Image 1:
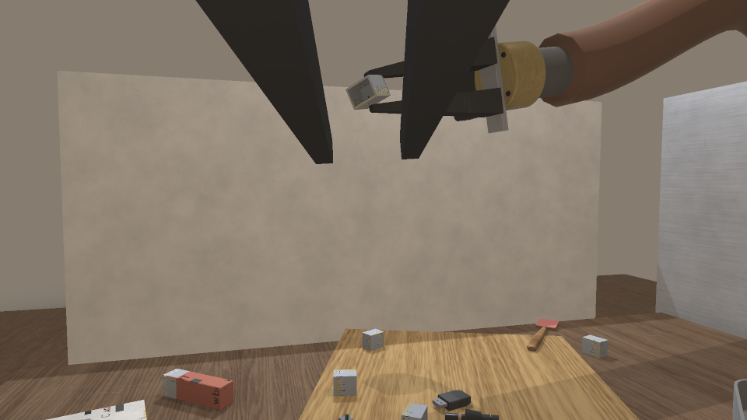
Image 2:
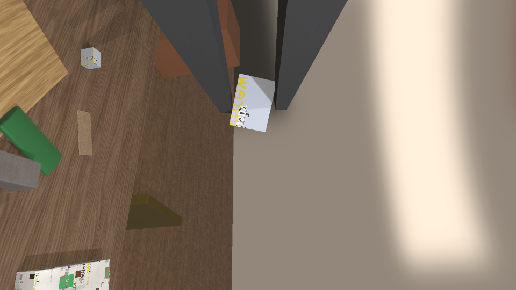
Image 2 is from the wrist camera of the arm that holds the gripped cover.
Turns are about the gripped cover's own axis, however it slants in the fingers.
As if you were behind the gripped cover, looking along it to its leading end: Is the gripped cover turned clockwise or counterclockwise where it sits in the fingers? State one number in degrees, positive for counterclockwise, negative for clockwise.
-15.1
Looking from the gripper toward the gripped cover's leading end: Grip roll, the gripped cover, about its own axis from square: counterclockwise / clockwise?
Clockwise
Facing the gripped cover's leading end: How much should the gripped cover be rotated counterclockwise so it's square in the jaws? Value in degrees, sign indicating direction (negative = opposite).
-15.1
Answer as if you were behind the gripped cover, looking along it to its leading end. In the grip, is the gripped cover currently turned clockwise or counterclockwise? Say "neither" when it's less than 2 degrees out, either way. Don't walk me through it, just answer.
Clockwise
